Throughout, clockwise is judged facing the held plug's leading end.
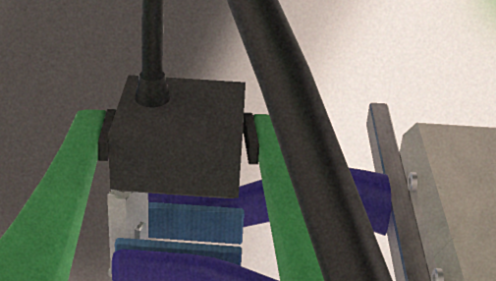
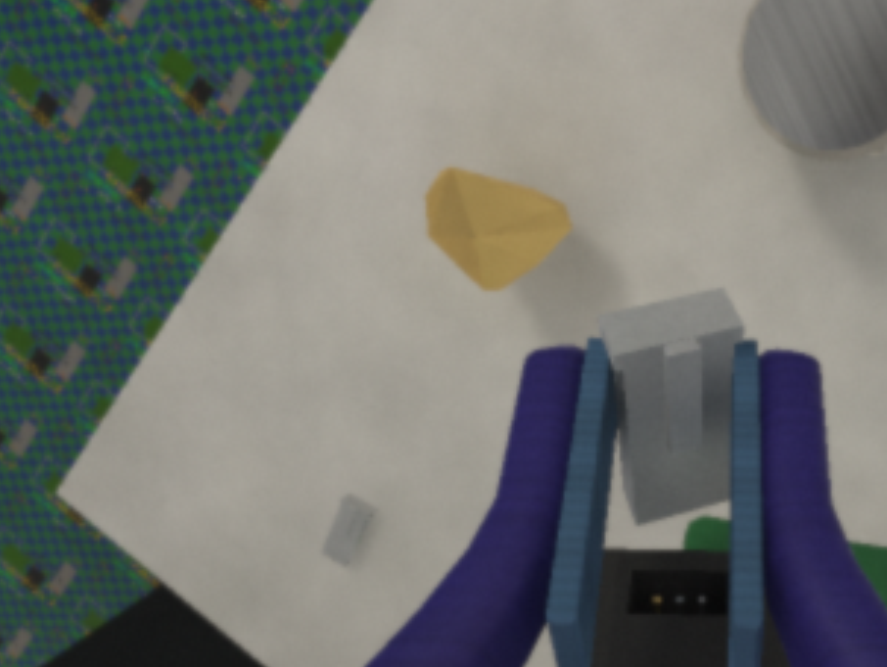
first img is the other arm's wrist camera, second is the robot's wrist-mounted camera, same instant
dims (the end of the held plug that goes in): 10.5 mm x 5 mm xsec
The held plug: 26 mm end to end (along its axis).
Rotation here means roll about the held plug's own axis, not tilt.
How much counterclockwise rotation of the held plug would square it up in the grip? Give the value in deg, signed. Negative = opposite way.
20
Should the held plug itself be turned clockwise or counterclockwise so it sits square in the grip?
counterclockwise
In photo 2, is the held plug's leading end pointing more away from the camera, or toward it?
away
